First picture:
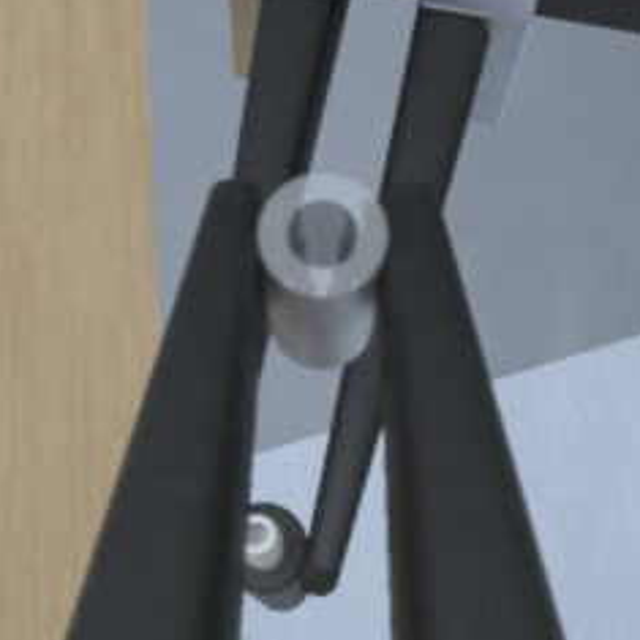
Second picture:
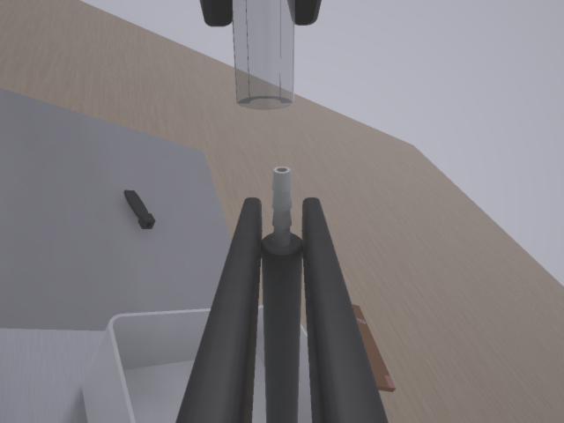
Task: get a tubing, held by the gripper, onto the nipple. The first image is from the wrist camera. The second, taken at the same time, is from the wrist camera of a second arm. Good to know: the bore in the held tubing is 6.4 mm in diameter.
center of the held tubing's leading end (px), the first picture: (321, 319)
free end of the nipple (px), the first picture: (256, 534)
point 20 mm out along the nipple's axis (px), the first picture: (248, 520)
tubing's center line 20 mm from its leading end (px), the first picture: (321, 271)
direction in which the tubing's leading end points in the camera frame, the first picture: [0.04, 0.32, 0.95]
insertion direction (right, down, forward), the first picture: [0.04, 0.32, 0.95]
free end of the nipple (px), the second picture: (282, 169)
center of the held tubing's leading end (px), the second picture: (265, 102)
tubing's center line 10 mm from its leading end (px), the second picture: (264, 50)
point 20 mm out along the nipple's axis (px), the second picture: (282, 97)
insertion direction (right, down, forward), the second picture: [0.00, 0.88, 0.48]
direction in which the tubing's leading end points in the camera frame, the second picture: [0.00, 0.88, 0.48]
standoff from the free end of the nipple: 24.6 mm
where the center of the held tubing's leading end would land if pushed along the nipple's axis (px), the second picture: (267, 209)
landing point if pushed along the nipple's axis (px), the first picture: (320, 363)
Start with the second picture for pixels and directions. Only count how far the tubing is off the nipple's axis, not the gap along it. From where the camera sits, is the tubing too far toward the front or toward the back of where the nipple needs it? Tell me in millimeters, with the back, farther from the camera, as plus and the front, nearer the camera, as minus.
-22.8 mm
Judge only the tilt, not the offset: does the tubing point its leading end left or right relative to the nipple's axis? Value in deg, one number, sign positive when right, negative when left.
0
